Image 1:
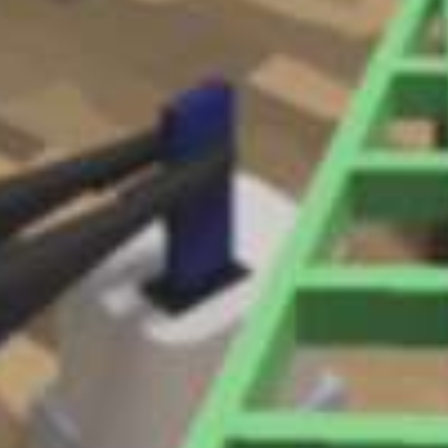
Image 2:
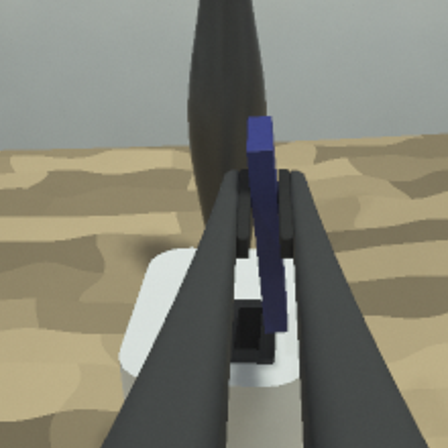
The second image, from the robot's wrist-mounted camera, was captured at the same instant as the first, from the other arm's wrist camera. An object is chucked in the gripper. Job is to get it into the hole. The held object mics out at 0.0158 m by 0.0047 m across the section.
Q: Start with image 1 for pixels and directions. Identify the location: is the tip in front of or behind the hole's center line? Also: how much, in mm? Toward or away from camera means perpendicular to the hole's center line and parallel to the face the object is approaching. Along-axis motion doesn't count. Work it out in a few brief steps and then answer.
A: Image 1: tip at (199, 271), hole at (195, 278)
Image 2: tip at (276, 310), hole at (248, 327)
Let g be the gap along the axis, d the offset away from image 1's camera, and s the offset to the right in image 1
s ≈ 0.7 mm
In image 1 it looks 1.5 mm out along the axis: 0.78 g + 0.62 d = 1.5
In image 2 it looks 5.8 mm across the axis (right is positive): -0.63 d + 0.78 s = 5.8
Solving: g = 8.6 mm, d = -8.3 mm
=> In front, 8.3 mm
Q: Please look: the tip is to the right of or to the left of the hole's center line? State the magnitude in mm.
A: Right, 0.7 mm
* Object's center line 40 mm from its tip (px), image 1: (197, 101)
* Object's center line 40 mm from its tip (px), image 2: (260, 139)
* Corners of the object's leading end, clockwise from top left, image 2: (264, 290), (286, 288), (288, 332), (265, 334)
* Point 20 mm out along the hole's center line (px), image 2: (247, 250)
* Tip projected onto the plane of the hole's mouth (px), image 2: (276, 343)
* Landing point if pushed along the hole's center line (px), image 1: (196, 304)
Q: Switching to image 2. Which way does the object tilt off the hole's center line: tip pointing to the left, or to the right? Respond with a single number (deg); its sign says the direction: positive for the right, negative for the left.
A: 5
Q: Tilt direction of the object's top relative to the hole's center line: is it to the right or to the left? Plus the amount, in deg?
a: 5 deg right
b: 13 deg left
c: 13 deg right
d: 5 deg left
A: d
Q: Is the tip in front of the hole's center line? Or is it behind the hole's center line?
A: In front
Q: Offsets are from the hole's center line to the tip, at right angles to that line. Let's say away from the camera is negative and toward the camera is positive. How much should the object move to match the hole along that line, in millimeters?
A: -6.0 mm
